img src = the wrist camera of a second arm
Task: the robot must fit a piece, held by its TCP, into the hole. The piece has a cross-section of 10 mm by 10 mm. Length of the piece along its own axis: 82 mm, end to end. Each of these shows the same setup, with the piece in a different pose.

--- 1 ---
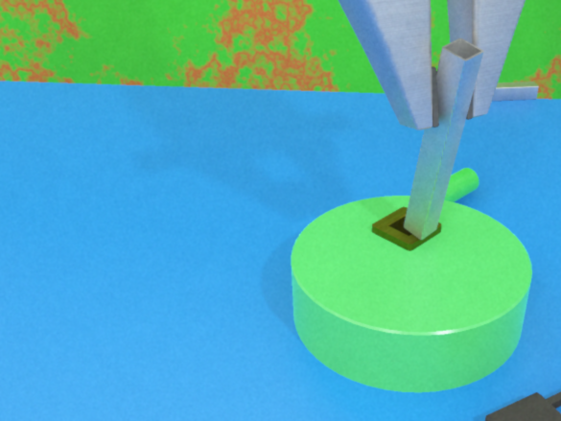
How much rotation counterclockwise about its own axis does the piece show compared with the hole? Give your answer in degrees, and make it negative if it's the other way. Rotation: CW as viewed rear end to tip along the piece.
-1
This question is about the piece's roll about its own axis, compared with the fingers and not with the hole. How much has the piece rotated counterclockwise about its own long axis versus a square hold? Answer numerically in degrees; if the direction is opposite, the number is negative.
+17
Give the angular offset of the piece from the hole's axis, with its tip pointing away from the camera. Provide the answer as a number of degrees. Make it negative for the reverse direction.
+13
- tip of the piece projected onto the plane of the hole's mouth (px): (419, 231)
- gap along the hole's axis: 2 mm

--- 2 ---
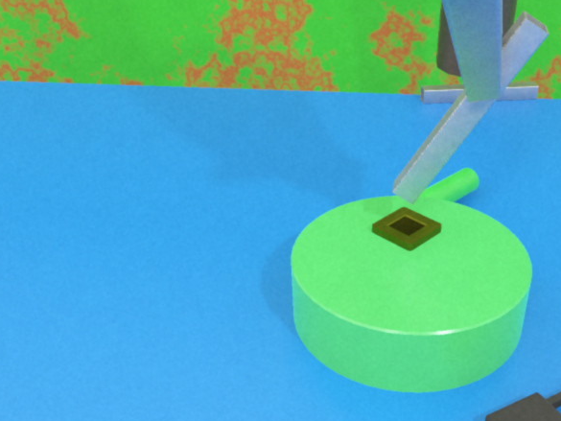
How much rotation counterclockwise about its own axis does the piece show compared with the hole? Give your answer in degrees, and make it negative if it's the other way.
+35
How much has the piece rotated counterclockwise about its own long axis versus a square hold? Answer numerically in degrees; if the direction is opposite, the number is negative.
0
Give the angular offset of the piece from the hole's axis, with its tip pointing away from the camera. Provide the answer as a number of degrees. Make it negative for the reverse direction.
+2
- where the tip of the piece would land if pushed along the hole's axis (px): (401, 222)
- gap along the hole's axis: 14 mm

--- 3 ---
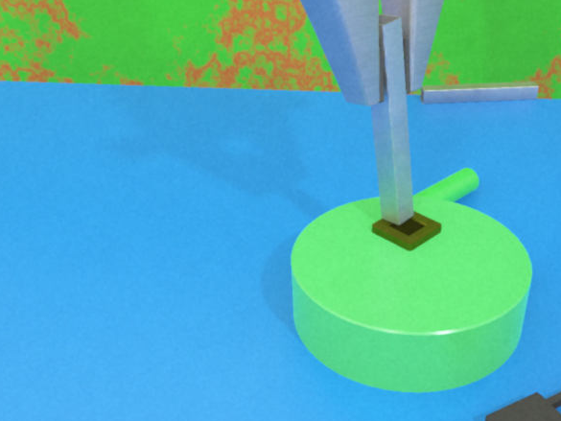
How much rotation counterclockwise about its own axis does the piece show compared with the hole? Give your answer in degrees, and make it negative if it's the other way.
0
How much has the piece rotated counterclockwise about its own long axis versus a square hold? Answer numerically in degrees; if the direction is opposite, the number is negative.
-1
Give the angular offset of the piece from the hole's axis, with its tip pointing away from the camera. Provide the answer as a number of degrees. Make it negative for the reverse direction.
+1
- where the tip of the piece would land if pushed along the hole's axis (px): (397, 219)
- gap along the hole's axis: 1 mm

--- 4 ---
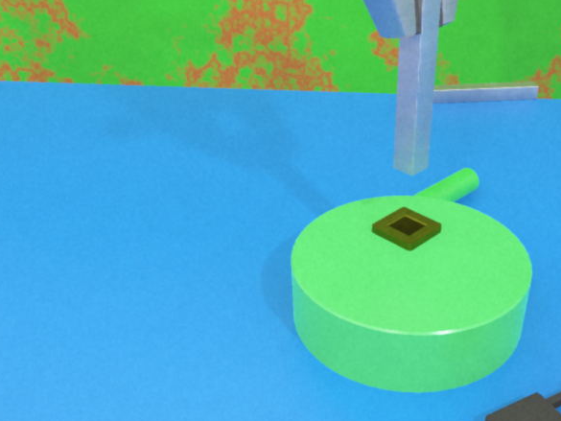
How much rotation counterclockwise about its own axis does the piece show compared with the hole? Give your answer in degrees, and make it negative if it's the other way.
0
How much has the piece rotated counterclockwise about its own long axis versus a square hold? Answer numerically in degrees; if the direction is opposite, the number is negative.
0
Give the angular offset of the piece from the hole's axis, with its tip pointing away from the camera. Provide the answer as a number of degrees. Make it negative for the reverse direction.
0
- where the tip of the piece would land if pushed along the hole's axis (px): (406, 224)
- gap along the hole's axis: 26 mm
